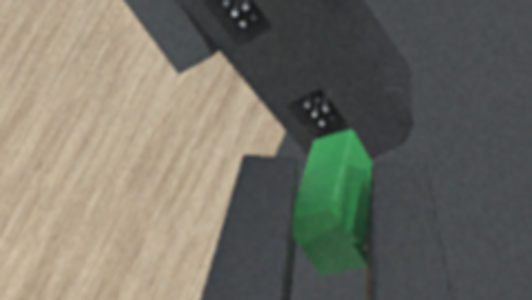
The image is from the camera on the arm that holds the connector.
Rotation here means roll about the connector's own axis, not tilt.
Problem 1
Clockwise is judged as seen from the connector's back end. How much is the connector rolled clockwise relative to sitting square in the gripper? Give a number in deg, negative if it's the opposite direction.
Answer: -29

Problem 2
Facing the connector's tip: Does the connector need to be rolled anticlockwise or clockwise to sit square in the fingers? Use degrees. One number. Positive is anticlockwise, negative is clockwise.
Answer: 29
